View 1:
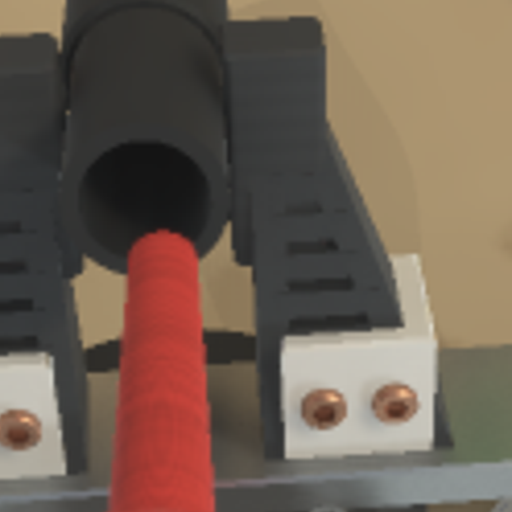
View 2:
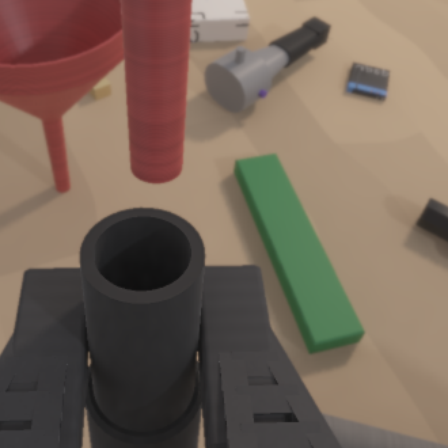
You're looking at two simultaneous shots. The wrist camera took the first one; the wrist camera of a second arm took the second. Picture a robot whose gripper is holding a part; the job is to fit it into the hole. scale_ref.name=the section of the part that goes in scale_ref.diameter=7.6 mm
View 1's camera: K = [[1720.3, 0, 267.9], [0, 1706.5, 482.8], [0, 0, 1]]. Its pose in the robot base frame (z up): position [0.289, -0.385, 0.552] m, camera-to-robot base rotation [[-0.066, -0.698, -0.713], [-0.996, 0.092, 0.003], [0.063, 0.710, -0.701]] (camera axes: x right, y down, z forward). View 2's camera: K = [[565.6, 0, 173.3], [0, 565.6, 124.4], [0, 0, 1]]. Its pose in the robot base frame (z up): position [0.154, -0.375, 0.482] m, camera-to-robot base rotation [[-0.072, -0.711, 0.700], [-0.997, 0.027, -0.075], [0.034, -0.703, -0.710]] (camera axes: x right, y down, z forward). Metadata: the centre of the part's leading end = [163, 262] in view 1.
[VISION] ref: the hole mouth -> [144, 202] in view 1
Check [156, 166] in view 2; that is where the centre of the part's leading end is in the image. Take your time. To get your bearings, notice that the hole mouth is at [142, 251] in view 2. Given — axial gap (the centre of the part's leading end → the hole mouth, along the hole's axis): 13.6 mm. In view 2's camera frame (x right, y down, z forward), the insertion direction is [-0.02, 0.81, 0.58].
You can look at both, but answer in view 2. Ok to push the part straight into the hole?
Yes. It's lined up and straight, so guide it straight in.
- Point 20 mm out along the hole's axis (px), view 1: [143, 307]
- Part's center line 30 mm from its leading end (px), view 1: [162, 458]
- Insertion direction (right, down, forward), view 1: [-0.05, -0.58, 0.81]
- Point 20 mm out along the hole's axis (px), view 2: [141, 124]
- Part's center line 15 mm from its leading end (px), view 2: [156, 51]
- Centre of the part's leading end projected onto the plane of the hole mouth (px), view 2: [155, 247]
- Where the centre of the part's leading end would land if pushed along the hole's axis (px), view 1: [162, 194]
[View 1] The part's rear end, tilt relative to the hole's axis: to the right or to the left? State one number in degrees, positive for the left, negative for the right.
0
